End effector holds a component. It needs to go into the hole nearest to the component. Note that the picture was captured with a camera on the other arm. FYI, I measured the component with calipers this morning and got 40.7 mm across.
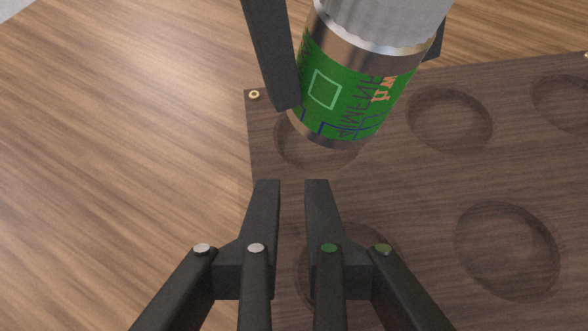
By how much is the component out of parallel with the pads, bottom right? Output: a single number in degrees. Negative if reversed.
-14
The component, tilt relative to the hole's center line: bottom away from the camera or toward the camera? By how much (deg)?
4° toward
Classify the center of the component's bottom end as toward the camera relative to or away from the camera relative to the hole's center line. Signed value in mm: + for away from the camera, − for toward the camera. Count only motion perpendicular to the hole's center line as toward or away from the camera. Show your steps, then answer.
Bottom at [331, 112], hole at [319, 133]
Gap along the axis ≈ 26.4 mm
Pushed straight in, it lands at [327, 147]
Its miss has a component of 13.1 px toward the camera
Scale that way ≈ 1.69 px/mm
Offset = 13.1 / 1.69 = 7.8 mm
Answer: -7.8
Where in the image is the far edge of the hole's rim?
[323, 100]
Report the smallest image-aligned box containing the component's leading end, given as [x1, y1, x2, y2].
[289, 81, 372, 148]
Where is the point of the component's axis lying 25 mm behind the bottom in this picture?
[350, 69]
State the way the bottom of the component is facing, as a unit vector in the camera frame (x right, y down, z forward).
[-0.19, 0.54, 0.82]
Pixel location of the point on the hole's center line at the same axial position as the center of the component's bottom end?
[323, 97]
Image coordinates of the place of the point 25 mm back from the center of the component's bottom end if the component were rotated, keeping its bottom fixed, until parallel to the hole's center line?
[337, 69]
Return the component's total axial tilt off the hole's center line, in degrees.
12
